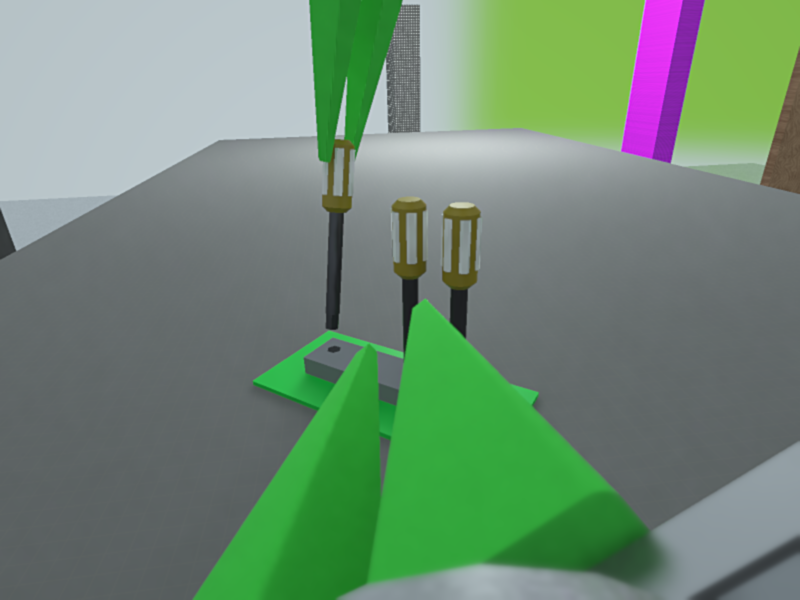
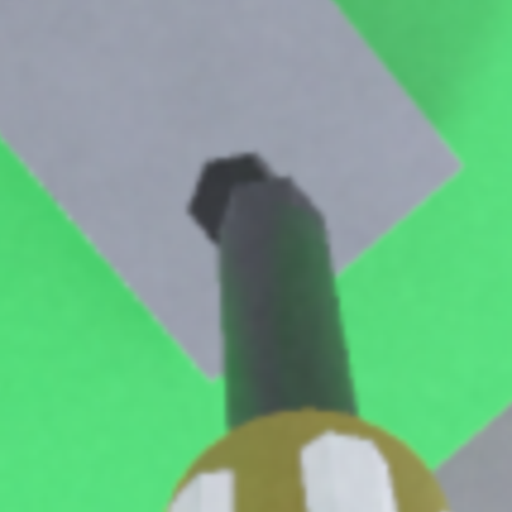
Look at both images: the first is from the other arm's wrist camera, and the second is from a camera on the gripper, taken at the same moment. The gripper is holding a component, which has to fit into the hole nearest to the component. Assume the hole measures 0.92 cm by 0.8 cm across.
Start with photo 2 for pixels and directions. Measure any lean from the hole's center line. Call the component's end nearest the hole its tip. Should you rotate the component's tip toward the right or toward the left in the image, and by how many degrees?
Toward the left, 8.4°
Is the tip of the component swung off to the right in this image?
Yes.
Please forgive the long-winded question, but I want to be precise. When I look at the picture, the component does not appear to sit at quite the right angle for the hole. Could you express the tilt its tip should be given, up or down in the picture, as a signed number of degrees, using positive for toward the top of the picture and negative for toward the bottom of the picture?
-7.5°
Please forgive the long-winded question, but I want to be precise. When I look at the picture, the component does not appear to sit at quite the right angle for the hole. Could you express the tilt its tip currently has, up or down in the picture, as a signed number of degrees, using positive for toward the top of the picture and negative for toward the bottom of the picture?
+7.5°
